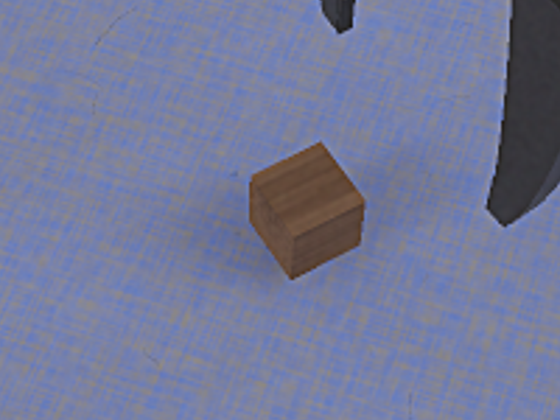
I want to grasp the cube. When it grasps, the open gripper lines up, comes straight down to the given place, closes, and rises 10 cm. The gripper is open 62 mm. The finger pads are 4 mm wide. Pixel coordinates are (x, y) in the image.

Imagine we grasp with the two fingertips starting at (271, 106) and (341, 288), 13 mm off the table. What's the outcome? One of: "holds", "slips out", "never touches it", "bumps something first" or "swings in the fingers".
holds
